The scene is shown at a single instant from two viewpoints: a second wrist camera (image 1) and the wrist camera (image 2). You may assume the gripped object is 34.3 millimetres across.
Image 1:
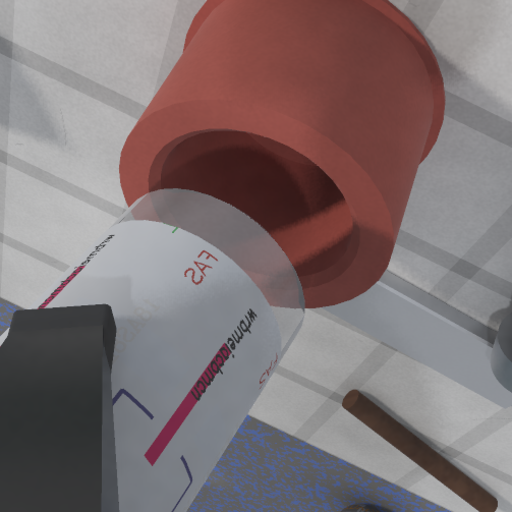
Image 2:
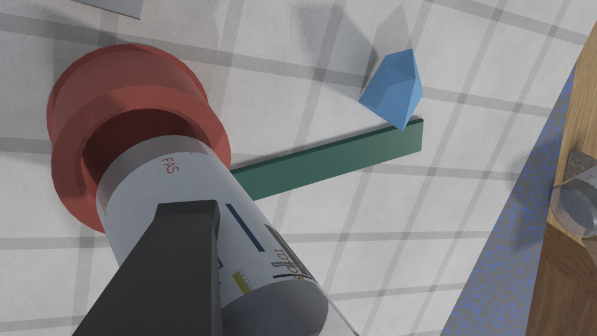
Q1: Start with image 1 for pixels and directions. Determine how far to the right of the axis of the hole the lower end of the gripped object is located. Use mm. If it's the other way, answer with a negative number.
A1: -1.6
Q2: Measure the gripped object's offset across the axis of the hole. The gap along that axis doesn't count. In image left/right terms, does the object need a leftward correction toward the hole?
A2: No
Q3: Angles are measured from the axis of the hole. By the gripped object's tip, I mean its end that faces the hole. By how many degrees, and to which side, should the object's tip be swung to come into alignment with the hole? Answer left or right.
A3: 10 degrees, left
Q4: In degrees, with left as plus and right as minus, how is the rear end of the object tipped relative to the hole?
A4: +10°
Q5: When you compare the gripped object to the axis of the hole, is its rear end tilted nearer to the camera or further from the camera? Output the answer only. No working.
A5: Nearer
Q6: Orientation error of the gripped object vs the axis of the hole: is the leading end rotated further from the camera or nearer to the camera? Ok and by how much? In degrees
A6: 4° further
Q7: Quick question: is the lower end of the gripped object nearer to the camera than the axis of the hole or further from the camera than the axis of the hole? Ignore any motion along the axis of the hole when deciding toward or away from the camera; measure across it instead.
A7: Further
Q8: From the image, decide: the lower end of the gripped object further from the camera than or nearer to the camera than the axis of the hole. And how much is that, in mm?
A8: 0.8 mm further
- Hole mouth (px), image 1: [250, 216]
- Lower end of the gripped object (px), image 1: [215, 268]
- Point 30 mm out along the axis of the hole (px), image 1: [185, 355]
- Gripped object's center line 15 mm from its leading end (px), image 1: [167, 329]
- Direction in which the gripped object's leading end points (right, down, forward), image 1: [0.47, -0.60, 0.65]
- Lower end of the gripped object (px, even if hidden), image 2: [160, 186]
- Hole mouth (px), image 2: [147, 167]
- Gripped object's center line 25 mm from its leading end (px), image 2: [195, 245]
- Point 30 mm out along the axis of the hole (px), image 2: [165, 224]
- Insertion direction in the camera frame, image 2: [-0.39, -0.46, 0.79]
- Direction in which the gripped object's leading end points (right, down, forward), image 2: [-0.52, -0.53, 0.67]
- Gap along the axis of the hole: 12.7 mm
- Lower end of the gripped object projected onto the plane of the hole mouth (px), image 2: [153, 165]
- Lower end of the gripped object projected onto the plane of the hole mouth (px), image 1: [241, 215]
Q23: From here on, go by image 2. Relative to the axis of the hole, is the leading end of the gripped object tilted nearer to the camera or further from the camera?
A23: Nearer
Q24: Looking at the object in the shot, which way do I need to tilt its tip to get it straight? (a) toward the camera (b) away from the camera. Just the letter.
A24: b
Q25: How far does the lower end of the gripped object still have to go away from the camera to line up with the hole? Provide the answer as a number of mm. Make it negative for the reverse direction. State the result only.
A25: 0.1
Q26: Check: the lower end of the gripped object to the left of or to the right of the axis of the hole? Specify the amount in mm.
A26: 1.8 mm right
